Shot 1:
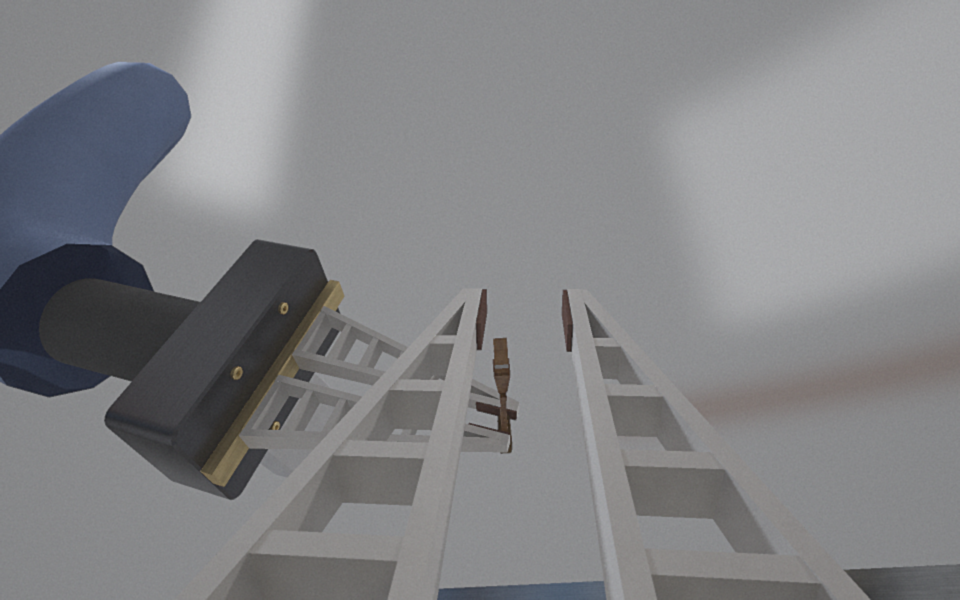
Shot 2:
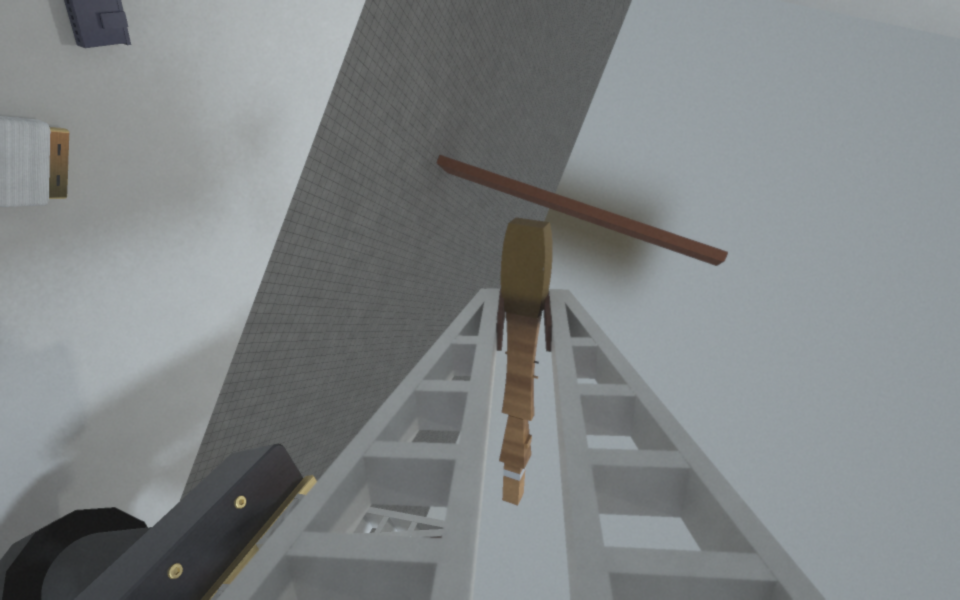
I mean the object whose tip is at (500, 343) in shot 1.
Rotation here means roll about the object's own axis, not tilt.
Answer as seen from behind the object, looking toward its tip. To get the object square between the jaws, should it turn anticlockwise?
yes
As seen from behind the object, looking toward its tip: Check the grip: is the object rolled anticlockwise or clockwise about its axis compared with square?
clockwise
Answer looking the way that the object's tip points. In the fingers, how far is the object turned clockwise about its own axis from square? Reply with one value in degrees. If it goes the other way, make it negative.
19
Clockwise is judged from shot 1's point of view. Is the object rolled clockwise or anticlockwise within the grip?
anticlockwise
